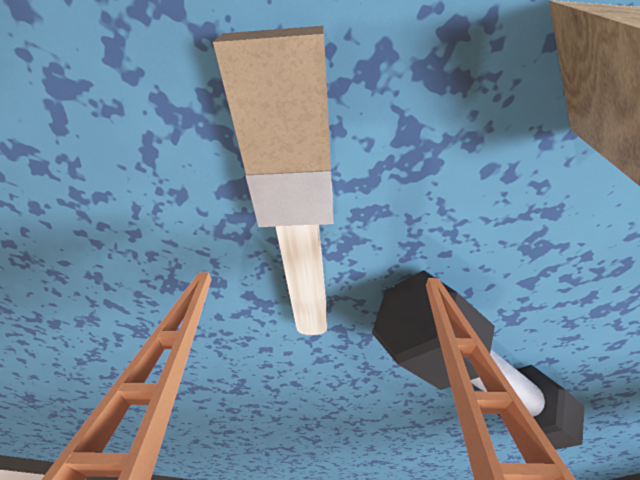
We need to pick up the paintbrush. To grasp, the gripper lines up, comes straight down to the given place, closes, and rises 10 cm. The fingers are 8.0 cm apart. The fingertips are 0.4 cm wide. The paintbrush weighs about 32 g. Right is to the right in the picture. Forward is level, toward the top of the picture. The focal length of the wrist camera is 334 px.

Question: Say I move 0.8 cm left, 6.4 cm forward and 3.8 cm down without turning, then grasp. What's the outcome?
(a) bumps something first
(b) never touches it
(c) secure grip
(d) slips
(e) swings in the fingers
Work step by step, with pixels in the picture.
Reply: Open fingertips: (170, 55) and (418, 61)
Their height above the table: 0.5 cm
Way in: clear.
The fingers overlap it by 0.7 cm from their tips.
Width at the pads: 3.2 cm
Once gripped, the pads press on it head-on.
Weight: about 32 g
Center of mass: (296, 214), 6.4 cm horizontally from the middle of where it's gripped
The pads can hold that.
Answer: c

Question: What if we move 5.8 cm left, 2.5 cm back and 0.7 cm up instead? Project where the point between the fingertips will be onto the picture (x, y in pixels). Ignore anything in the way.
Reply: (175, 330)

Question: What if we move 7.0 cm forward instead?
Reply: (317, 76)

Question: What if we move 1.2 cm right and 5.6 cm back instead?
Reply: (344, 355)

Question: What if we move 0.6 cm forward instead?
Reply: (318, 267)

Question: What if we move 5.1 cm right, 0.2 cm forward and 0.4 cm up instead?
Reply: (464, 285)

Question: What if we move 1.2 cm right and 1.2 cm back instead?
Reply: (349, 299)
